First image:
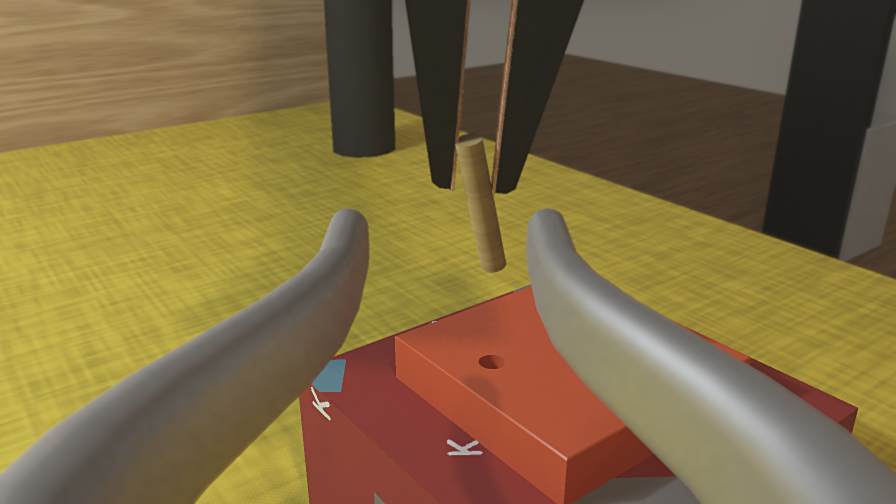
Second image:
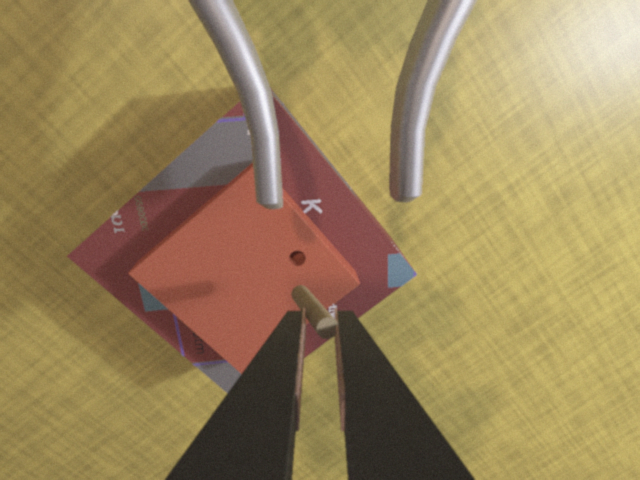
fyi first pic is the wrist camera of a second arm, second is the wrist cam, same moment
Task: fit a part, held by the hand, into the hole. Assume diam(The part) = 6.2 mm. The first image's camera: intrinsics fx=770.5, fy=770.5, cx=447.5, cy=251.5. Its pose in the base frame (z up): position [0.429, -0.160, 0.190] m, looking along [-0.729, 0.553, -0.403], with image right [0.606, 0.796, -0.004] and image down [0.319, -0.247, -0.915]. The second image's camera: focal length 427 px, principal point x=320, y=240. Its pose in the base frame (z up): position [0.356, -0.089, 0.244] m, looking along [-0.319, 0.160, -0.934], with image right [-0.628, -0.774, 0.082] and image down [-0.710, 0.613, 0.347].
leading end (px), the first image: x=493, y=265
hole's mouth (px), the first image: x=491, y=361
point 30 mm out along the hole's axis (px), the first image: x=494, y=254
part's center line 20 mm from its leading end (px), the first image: x=479, y=195
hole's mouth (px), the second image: x=297, y=258
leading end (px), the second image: x=299, y=293
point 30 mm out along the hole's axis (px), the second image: x=300, y=292
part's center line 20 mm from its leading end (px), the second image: x=314, y=311
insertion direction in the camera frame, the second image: [-0.08, -0.35, 0.93]
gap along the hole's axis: 26 mm
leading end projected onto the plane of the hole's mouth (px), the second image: x=297, y=263
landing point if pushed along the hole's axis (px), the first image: x=491, y=356
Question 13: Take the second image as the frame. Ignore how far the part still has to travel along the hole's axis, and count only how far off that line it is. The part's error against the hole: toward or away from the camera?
Away
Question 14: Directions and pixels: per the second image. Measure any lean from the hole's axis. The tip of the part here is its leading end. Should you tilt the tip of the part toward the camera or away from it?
toward
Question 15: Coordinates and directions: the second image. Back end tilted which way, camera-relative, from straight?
Toward the camera.
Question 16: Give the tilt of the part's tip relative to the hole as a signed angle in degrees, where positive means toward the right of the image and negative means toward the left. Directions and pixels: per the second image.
-11°
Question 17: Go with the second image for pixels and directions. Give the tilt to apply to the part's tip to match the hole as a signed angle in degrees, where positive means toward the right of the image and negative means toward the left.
+11°
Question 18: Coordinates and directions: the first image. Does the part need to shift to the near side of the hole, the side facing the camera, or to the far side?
near
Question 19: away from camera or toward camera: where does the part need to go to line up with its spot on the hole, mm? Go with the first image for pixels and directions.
toward camera, 2 mm
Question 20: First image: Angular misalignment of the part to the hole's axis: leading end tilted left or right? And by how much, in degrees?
10° right
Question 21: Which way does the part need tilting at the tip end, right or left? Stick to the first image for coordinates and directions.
Left
